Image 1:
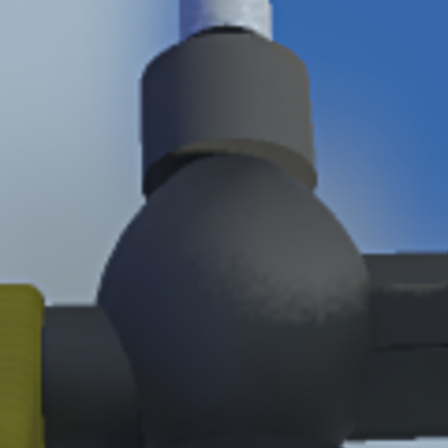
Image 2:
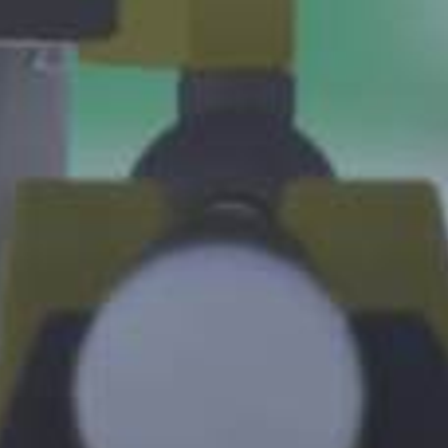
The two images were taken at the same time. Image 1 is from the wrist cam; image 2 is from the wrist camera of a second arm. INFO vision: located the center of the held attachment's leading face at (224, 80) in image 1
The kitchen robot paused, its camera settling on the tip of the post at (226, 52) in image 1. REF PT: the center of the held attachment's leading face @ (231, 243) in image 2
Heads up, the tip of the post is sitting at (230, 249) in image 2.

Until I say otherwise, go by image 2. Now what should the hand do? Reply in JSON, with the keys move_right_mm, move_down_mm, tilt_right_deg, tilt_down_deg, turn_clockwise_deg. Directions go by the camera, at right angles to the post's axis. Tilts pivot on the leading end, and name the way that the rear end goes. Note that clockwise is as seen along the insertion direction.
{"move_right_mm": -0.1, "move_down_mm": 0.2, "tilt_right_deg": 0, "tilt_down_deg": 0, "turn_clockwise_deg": 0}
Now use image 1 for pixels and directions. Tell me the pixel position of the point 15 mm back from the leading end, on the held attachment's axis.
(232, 246)
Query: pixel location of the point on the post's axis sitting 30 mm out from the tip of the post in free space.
(239, 400)
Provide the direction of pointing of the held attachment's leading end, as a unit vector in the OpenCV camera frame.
[-0.04, -0.80, 0.60]
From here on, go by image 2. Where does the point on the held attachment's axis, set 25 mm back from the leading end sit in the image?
(233, 218)
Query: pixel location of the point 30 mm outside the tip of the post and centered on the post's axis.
(233, 217)
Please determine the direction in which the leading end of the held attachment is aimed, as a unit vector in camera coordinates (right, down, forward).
[-0.05, -0.05, -1.00]
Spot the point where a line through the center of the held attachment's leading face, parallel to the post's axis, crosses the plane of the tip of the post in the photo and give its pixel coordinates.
(231, 247)
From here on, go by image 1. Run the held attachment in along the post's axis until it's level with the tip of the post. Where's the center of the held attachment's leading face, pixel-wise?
(223, 52)
